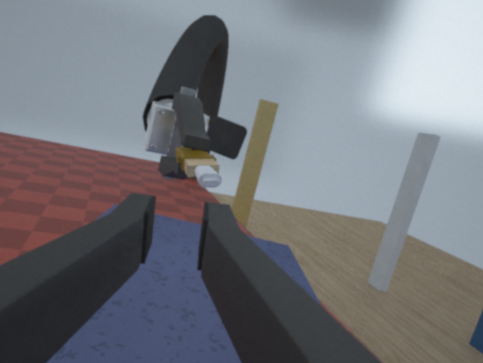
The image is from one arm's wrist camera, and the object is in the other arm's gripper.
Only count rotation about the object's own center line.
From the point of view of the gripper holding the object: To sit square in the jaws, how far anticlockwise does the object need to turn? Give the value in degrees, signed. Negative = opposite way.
12
